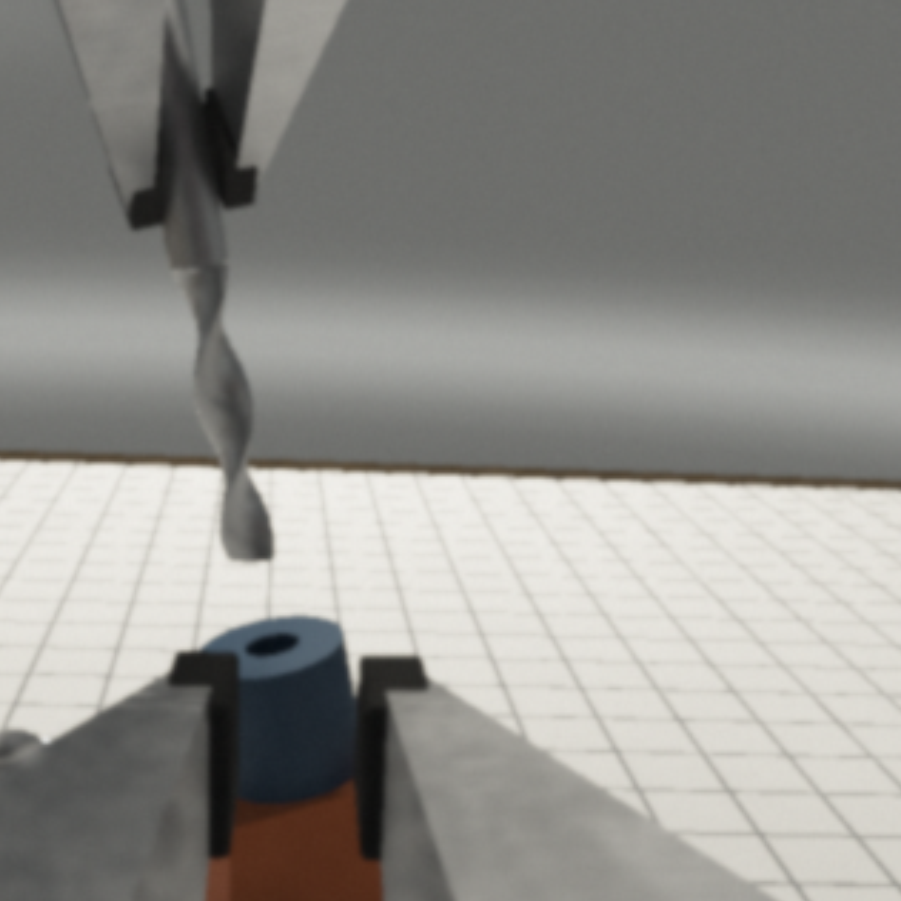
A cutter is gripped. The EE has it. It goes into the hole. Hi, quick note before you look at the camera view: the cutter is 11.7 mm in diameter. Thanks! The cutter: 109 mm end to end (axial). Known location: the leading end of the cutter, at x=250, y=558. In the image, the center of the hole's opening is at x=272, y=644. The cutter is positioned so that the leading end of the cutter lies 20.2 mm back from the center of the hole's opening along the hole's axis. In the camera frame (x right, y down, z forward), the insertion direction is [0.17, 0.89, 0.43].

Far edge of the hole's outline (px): x=270, y=634
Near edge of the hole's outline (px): x=274, y=655
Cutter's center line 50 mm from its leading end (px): x=209, y=320
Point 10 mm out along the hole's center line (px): x=263, y=602
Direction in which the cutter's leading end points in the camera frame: [0.14, 0.89, 0.44]
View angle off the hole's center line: 67.8°
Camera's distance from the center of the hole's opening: 29.9 cm
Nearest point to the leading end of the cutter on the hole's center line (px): x=254, y=558
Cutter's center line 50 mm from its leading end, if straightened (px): x=202, y=321
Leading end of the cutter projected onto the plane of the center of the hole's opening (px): x=268, y=644
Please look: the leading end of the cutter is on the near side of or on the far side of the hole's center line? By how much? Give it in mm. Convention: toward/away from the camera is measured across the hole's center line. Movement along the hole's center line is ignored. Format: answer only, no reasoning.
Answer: Far side, 0.8 mm
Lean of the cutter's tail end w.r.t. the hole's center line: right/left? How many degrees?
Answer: Right, 1.5°
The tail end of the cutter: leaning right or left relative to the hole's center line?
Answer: Right
